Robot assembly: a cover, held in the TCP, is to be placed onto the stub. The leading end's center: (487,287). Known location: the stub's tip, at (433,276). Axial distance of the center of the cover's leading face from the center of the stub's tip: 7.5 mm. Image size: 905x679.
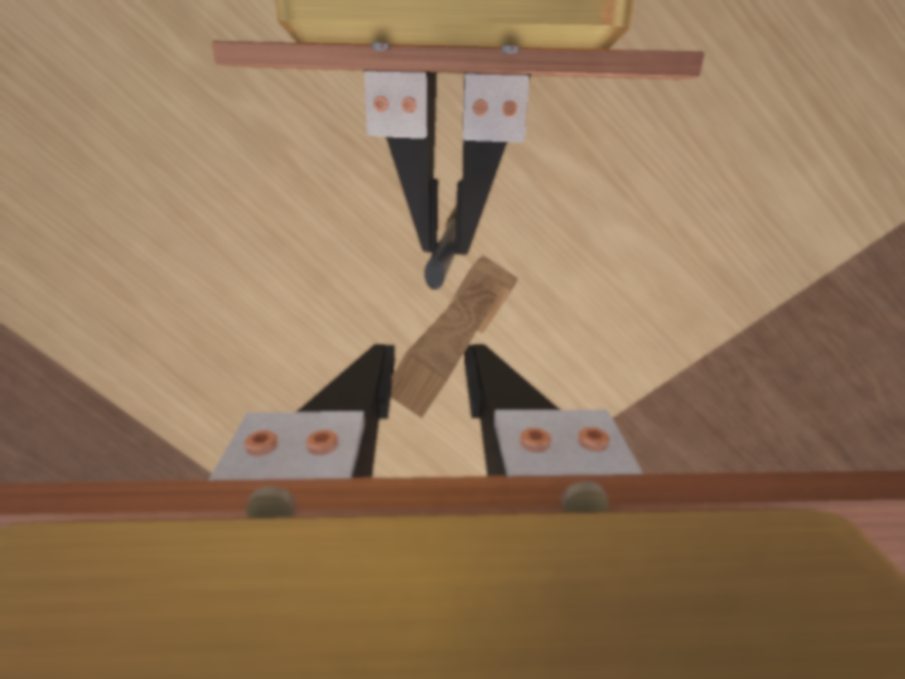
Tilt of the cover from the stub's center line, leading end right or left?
Right
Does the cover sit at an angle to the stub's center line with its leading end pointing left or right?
Right
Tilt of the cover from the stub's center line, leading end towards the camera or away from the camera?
Towards
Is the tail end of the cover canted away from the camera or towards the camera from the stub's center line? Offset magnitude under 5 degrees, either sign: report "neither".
Away
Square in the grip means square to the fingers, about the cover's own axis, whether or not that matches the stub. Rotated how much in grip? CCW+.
-26.2°
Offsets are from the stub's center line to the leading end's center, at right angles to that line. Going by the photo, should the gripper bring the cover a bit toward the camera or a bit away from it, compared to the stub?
A bit away from the camera, 5.4 mm.
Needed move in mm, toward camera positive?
-5.4 mm
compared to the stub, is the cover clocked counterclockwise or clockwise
clockwise
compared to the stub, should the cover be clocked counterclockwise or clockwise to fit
counterclockwise
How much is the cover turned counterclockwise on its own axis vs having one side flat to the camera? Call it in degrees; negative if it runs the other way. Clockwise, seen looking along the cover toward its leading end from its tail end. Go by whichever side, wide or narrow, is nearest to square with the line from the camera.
3.4
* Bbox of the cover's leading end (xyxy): [456, 253, 519, 319]
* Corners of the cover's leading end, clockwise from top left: (482,253), (519,278), (491,319), (456,296)
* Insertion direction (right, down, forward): [0.14, -0.47, 0.87]
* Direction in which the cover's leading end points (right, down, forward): [0.35, -0.48, 0.80]
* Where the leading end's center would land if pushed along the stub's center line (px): (489,277)
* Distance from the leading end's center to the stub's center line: 16.1 mm
